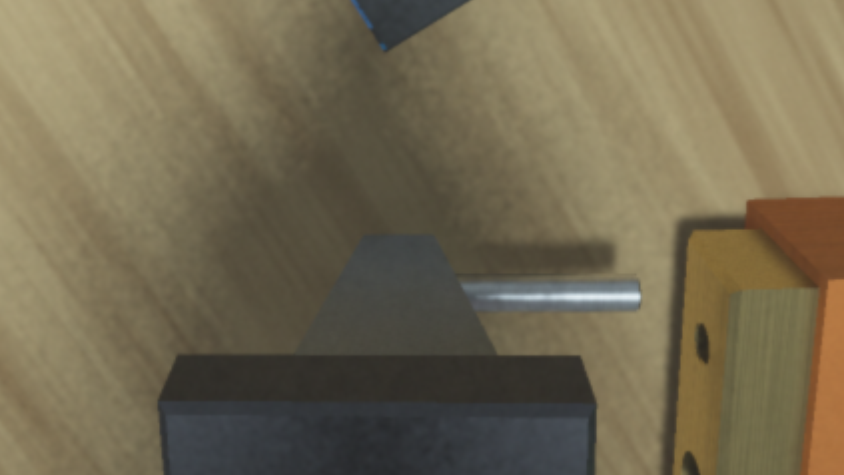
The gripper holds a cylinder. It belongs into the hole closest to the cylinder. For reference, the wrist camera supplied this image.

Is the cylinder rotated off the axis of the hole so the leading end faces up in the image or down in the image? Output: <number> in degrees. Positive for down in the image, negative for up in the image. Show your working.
Leading end at [637, 292]
20 mm back along its center line: [510, 293]
If it were straight, that would be at [511, 296]
The difference has a component of 3.5 px up in the image
At about 6.35 px/mm, that's 3.5 / 6.35 = 0.6 mm
Its back end leans asin(0.6 / 20) = 2° that way, so its leading end points down in the image
Final answer: +2

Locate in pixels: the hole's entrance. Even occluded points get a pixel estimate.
[701, 343]

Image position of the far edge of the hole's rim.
[695, 343]

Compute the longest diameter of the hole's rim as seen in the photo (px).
41 px

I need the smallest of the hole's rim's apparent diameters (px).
13 px

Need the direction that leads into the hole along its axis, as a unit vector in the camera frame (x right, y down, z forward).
[1.00, -0.03, -0.03]

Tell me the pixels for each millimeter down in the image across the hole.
6.5

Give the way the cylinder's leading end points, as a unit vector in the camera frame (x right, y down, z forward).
[1.00, -0.02, -0.09]

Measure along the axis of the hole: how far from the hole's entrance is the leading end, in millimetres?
10.0 mm

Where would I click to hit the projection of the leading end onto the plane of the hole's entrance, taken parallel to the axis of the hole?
[701, 290]

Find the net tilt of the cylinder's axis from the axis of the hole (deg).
4°
